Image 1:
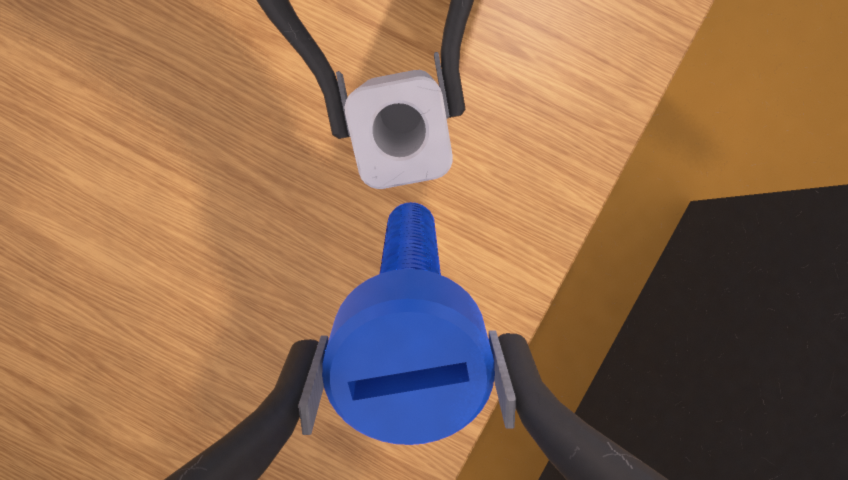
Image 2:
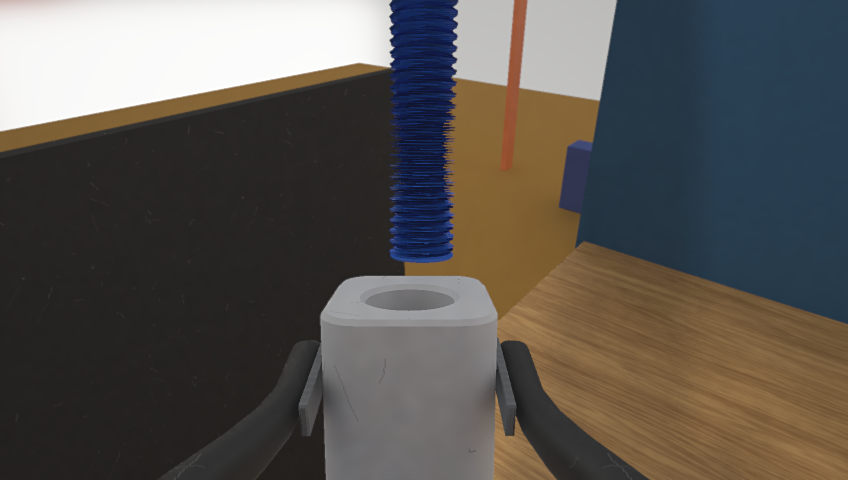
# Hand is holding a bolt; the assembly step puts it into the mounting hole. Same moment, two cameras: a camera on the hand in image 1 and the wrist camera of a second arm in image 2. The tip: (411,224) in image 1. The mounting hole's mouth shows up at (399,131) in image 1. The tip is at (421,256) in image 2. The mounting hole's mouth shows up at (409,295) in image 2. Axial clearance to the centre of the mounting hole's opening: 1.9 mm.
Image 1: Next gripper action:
Shift the bolt 4 mm to the left and 37 mm toward the top of the picture. Then push it straight in.
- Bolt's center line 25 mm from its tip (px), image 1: (410,246)
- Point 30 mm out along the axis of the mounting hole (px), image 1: (397,144)
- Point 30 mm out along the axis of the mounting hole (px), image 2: (409,166)
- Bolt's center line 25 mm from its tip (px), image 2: (422,174)
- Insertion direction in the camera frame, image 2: [0.00, 0.99, 0.16]
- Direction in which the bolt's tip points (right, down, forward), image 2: [-0.01, 0.99, 0.16]
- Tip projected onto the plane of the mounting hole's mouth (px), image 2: (421,262)
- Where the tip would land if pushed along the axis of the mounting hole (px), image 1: (411,222)

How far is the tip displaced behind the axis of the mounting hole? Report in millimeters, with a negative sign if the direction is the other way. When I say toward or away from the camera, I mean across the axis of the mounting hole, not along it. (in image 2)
38

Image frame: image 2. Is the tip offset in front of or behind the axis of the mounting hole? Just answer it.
Behind

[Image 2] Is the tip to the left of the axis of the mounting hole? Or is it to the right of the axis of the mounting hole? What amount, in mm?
3 mm right
